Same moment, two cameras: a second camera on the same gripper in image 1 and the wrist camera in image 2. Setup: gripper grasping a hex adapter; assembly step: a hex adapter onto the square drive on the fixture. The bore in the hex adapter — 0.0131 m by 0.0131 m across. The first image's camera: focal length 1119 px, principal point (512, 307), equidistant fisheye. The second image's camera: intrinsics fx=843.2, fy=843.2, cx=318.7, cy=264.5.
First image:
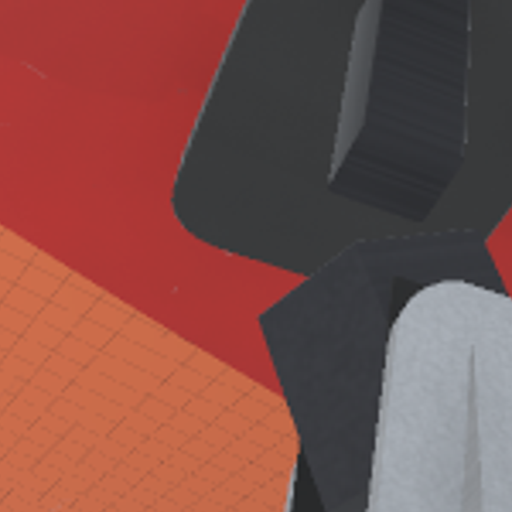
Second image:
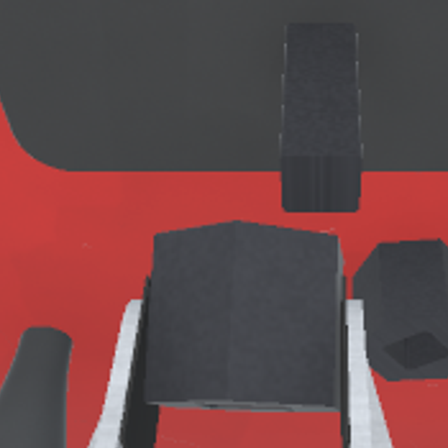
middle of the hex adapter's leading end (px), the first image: (378, 298)
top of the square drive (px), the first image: (395, 174)
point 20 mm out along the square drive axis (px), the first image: (382, 306)
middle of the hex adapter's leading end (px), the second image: (253, 246)
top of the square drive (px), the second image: (321, 185)
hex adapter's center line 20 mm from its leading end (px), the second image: (247, 376)
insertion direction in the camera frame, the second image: [0.00, -0.78, 0.63]
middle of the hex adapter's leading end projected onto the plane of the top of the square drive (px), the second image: (256, 198)
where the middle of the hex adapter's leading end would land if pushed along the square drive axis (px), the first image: (384, 235)

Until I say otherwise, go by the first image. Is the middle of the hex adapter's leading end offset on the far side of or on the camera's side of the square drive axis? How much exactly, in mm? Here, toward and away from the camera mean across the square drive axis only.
far side, 11 mm

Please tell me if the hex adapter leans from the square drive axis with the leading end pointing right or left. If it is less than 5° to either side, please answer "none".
left

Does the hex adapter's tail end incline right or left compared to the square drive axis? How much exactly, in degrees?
right, 24°

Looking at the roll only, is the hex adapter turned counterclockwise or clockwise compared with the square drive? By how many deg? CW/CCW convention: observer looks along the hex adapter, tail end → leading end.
counterclockwise, 4°

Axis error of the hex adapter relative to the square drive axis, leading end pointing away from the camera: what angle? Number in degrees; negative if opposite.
-11
